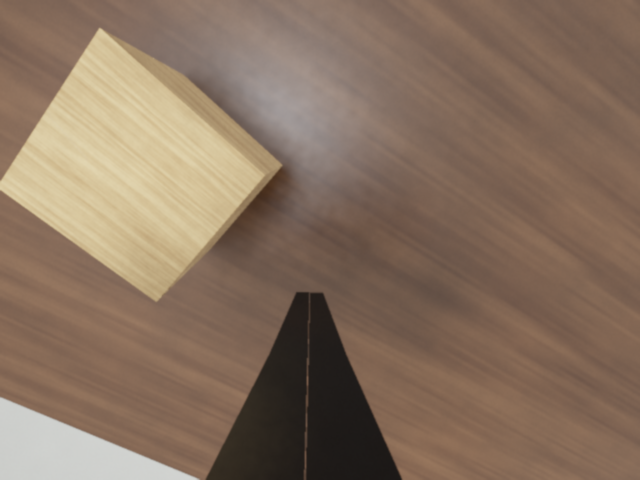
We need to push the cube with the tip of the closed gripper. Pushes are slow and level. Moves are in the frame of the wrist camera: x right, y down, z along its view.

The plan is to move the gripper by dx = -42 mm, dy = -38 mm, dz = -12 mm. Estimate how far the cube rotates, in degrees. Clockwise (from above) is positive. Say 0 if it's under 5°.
0

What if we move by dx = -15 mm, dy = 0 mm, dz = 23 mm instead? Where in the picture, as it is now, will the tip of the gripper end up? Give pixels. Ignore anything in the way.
(278, 289)

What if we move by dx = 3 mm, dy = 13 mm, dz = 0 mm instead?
(318, 332)

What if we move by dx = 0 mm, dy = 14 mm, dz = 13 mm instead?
(310, 327)

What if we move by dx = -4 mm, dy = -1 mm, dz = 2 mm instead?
(300, 295)
